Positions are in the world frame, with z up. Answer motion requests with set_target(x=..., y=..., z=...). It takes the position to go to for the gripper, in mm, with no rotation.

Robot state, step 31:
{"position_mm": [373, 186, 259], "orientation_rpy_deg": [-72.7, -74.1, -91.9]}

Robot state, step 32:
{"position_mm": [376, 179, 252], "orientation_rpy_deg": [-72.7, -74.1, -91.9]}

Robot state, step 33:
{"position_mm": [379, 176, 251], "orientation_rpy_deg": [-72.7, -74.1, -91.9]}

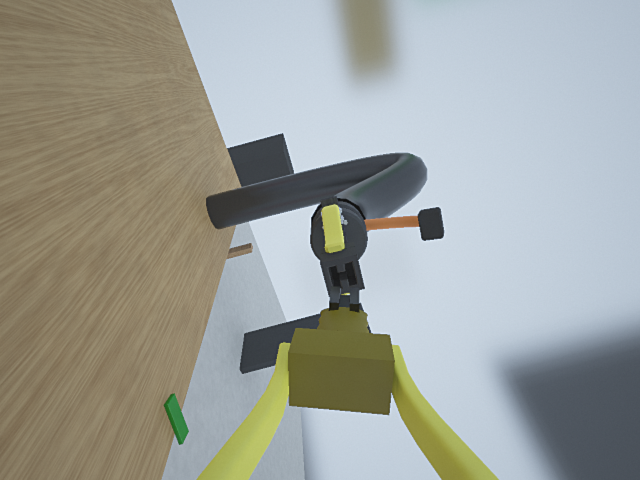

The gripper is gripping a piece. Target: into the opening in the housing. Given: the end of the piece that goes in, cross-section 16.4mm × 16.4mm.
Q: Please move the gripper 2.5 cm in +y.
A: set_target(x=379, y=201, z=251)
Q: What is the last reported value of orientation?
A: [-72.7, -74.1, -91.9]
